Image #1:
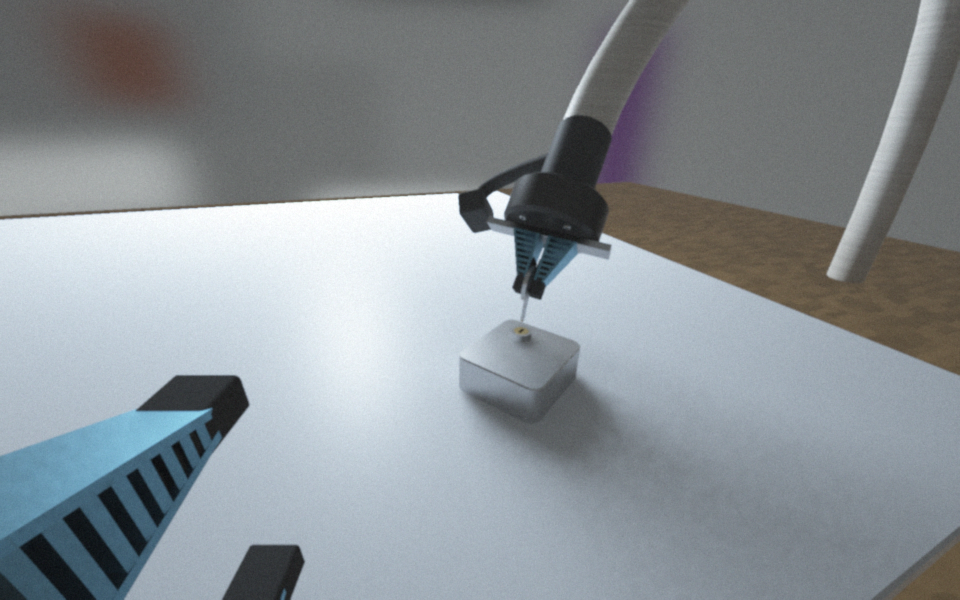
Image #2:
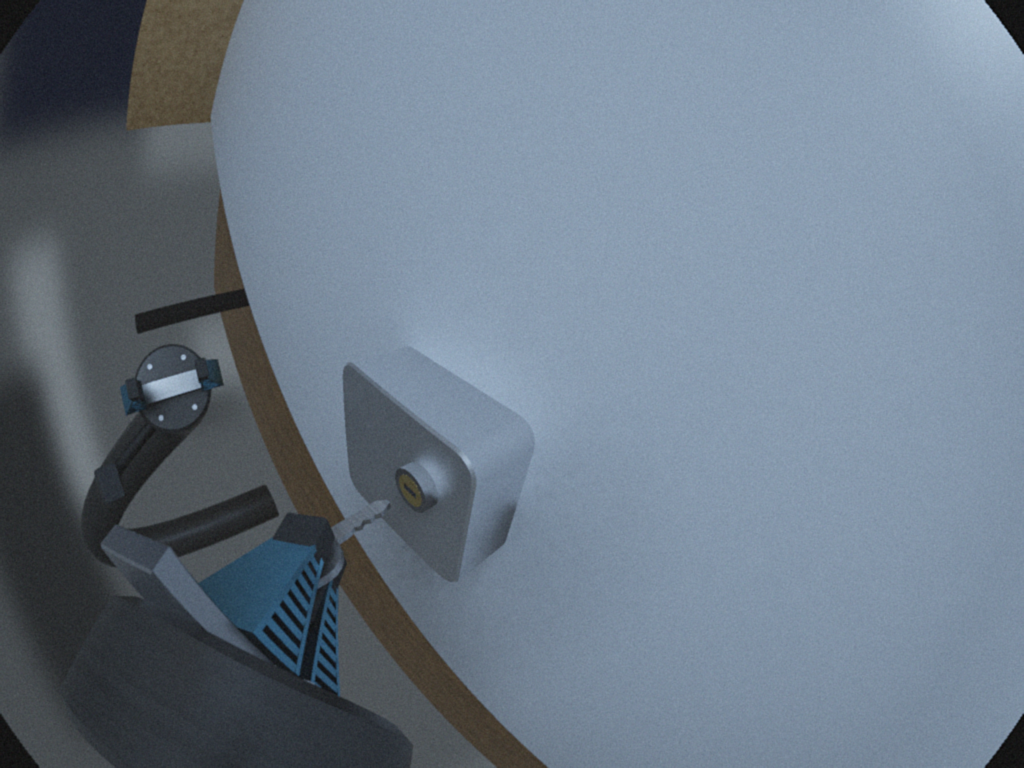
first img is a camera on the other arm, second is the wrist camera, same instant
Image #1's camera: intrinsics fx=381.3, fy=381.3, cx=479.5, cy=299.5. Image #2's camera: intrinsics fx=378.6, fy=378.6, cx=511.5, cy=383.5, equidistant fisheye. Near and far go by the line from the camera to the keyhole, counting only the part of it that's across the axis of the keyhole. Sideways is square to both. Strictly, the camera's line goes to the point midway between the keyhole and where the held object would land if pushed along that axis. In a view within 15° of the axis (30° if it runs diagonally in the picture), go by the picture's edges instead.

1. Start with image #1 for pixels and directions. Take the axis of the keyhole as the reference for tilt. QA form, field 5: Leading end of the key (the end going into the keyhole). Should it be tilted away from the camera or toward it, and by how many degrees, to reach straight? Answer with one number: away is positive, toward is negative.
-3°
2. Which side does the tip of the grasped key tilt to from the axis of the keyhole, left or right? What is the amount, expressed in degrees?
5° left
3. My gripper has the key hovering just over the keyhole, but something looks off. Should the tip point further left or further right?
Further right.
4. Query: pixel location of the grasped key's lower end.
[522, 320]
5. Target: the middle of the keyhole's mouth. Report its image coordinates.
[521, 330]
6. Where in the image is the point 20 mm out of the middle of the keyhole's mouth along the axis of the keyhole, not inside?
[523, 309]
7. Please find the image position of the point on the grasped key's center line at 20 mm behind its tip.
[526, 299]
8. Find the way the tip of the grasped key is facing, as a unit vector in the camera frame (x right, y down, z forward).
[-0.10, 0.86, 0.50]
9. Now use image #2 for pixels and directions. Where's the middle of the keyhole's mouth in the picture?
[410, 490]
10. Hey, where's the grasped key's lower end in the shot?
[388, 503]
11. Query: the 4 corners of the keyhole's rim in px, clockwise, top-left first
[404, 482], [416, 494], [416, 499], [403, 487]
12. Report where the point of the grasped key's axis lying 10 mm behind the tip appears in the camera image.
[363, 518]
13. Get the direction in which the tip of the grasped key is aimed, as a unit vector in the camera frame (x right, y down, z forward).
[0.65, -0.36, 0.67]
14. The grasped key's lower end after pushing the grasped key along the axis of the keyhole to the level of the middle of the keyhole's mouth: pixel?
[410, 491]
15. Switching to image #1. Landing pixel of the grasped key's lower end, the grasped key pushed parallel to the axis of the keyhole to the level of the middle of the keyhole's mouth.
[521, 330]
